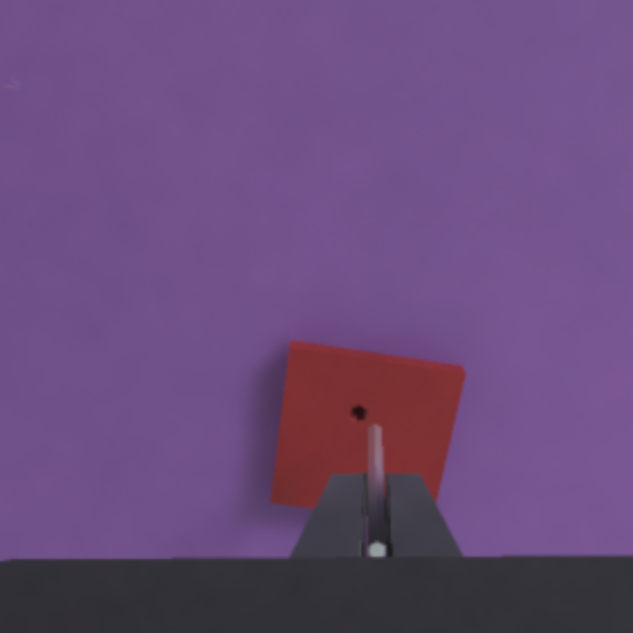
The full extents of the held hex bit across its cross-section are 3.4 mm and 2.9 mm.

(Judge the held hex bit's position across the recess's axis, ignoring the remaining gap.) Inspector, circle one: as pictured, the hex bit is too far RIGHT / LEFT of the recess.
Right
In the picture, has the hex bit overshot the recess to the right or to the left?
It has overshot to the right.
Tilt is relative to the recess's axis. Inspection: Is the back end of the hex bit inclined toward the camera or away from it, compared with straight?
The back end is inclined 2° toward the camera.
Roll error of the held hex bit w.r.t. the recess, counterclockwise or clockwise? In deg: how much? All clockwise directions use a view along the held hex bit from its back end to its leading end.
Unclear from this view: probably between 10° clockwise and 28° counterclockwise. I'd look again from closer, or from another side.
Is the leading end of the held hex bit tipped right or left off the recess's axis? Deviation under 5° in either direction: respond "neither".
neither
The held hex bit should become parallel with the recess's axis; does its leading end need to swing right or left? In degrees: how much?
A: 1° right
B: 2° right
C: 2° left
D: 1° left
C
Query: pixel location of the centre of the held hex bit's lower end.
x=374, y=430
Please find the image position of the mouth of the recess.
x=358, y=413
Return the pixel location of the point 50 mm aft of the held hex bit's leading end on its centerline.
x=377, y=542
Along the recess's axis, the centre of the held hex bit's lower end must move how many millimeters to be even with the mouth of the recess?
10.2 mm
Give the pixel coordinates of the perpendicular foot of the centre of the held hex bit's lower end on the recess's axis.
x=360, y=431
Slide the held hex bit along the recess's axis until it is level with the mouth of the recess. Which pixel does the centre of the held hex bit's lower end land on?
x=371, y=413
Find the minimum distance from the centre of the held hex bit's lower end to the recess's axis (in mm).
3.1 mm
